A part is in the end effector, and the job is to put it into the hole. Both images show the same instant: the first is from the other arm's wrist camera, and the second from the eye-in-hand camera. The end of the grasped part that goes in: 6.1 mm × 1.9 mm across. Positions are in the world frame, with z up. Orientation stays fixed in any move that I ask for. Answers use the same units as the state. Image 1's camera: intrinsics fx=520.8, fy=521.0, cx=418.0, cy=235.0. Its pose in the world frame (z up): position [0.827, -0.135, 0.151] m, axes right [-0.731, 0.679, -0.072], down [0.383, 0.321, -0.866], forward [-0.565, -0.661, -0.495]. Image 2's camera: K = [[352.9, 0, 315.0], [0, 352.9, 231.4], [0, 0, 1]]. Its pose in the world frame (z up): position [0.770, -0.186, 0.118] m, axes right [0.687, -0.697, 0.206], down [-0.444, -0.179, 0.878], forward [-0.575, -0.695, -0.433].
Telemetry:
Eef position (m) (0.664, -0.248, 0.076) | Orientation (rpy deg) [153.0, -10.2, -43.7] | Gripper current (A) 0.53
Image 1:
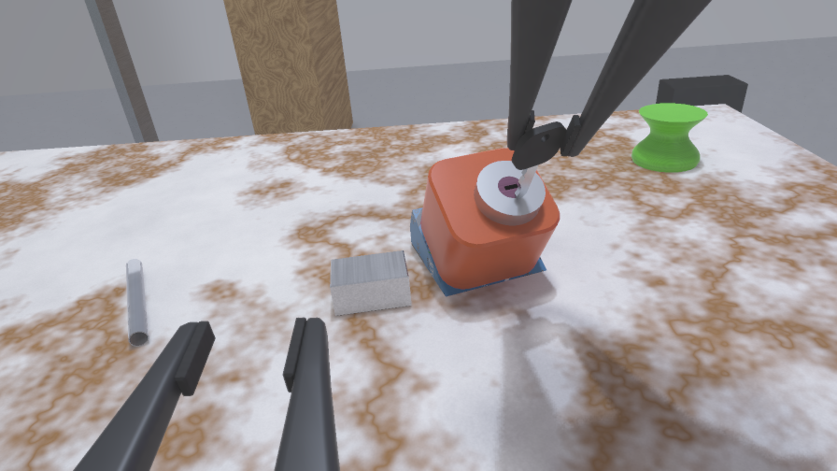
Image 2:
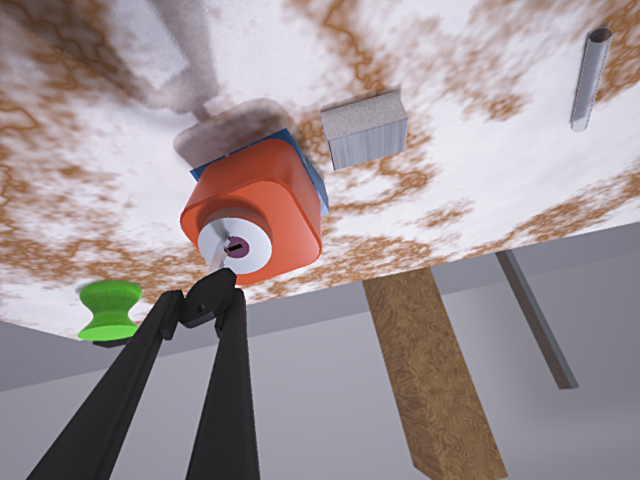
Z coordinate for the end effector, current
0.076
